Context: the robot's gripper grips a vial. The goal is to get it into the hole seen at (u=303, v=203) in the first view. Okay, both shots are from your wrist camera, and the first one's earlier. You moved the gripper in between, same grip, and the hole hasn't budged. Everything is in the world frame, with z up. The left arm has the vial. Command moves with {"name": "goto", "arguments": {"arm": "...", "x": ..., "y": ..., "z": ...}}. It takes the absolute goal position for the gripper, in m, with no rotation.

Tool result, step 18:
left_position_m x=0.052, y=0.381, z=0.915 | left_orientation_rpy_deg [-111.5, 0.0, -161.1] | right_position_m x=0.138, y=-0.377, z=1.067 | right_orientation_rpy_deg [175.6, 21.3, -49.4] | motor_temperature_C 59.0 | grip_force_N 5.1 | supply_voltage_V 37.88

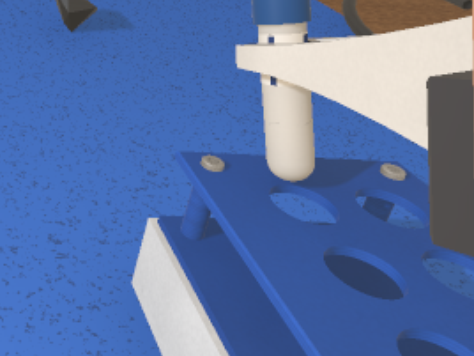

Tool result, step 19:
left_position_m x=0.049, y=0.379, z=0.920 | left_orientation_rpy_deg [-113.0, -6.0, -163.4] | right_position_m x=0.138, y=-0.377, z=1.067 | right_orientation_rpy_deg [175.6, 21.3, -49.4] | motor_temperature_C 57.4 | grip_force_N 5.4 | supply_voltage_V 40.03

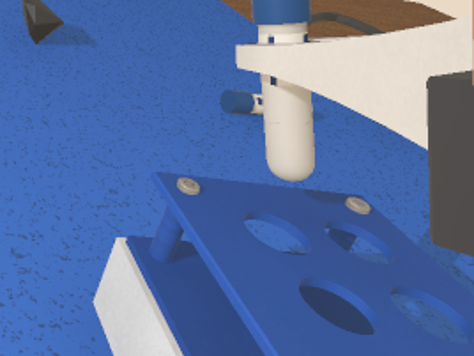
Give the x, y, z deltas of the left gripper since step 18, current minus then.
x=-0.003, y=-0.002, z=0.005
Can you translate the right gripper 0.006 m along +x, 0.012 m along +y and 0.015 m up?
{"name": "goto", "arguments": {"arm": "right", "x": 0.144, "y": -0.365, "z": 1.082}}
